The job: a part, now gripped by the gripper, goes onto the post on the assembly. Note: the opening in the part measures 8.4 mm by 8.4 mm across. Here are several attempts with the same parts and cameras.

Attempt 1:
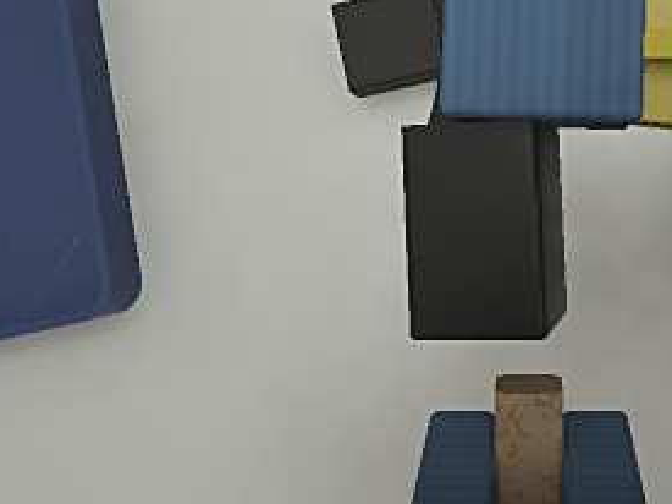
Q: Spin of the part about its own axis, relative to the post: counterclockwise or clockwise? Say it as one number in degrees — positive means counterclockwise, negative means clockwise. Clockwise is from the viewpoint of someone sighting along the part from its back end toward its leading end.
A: -12
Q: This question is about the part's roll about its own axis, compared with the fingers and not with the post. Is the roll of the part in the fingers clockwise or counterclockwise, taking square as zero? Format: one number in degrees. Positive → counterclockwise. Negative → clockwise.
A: -9
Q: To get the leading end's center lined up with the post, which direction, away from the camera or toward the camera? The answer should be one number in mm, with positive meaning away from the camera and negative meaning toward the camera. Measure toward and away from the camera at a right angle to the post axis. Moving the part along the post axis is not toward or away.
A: 0.1

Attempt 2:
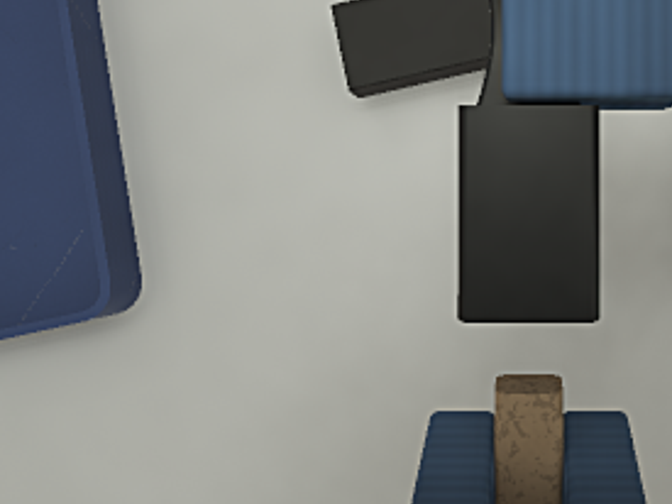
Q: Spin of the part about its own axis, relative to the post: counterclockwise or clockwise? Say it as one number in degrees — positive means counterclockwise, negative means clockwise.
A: 0
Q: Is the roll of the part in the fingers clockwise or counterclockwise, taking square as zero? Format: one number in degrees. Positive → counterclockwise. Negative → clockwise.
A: 0
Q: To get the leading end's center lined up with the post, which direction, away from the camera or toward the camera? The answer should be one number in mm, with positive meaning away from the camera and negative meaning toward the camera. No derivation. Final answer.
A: 0.0

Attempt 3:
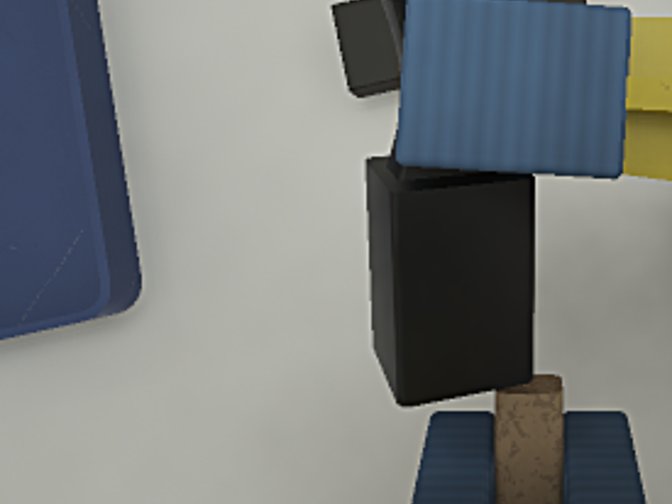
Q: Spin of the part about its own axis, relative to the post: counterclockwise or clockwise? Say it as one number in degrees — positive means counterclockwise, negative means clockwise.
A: 22
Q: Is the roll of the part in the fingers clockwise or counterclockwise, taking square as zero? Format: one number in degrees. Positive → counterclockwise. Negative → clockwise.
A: 22
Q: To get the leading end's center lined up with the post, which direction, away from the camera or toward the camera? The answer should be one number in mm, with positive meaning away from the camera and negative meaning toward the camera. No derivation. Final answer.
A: 0.0

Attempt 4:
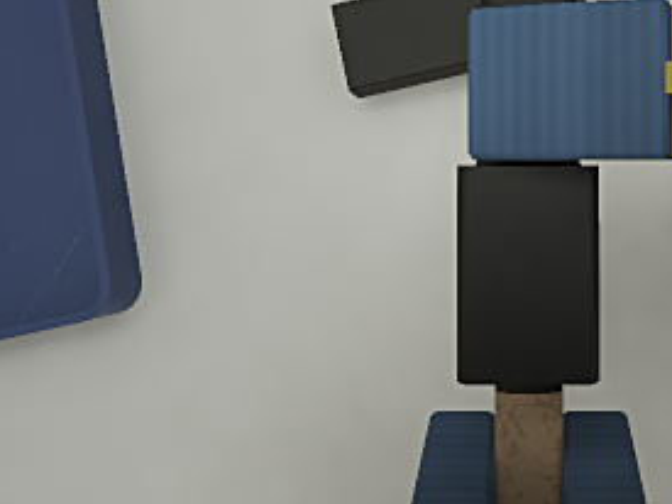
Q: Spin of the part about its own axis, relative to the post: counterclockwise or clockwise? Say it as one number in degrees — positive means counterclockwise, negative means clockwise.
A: 0
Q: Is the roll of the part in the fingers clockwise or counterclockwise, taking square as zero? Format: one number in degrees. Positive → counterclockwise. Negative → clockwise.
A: 18
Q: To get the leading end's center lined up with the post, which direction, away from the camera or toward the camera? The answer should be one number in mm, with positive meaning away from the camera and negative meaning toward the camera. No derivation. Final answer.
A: 0.0
